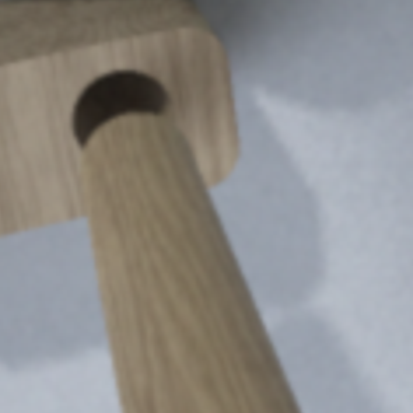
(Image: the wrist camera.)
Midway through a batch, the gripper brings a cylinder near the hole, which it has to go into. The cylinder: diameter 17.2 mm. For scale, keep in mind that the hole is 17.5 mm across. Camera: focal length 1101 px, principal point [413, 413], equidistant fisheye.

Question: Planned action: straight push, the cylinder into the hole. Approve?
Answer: Yes. It's lined up and straight, so slide it straight in.

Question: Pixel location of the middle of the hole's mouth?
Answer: [123, 119]

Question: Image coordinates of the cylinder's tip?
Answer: [136, 166]

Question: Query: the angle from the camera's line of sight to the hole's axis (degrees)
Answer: 20

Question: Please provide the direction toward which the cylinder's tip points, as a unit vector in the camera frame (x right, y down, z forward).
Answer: [-0.32, -0.56, 0.76]

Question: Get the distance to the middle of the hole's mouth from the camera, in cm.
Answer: 18.8 cm

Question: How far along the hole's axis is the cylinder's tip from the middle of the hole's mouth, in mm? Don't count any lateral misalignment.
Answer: 22 mm

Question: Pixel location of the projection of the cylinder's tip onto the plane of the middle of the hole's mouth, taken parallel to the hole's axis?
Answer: [123, 119]

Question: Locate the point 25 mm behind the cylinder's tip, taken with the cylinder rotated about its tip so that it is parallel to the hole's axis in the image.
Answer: [156, 237]
